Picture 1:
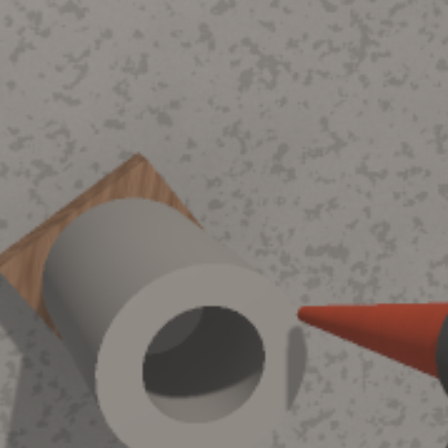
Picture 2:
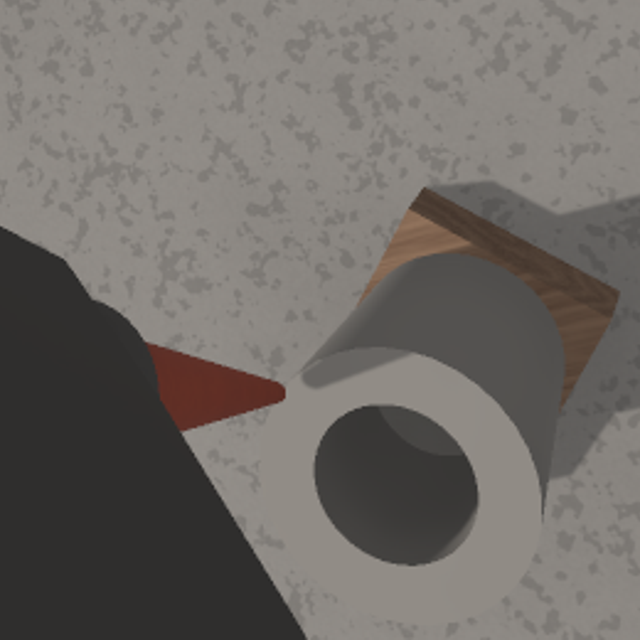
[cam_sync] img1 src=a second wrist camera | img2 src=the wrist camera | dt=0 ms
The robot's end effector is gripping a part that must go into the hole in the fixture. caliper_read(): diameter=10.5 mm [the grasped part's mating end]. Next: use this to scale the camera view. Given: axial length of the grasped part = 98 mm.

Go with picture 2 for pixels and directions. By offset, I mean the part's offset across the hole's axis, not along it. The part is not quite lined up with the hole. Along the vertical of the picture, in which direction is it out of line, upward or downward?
Upward

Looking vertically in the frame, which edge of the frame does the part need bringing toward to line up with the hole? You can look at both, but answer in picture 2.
The bottom edge

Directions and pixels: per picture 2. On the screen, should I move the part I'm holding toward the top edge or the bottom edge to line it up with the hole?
bottom

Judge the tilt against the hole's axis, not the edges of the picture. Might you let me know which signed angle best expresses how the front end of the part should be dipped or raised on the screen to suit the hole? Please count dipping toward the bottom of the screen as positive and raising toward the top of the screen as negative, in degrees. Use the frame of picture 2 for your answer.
-12°

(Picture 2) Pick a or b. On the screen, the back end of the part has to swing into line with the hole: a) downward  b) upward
a

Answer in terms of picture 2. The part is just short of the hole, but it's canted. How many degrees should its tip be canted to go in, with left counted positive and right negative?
+10°

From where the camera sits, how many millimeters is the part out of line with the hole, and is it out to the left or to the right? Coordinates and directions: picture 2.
10.9 mm, to the left

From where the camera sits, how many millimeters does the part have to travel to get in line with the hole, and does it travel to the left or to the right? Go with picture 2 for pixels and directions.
10.9 mm, to the right
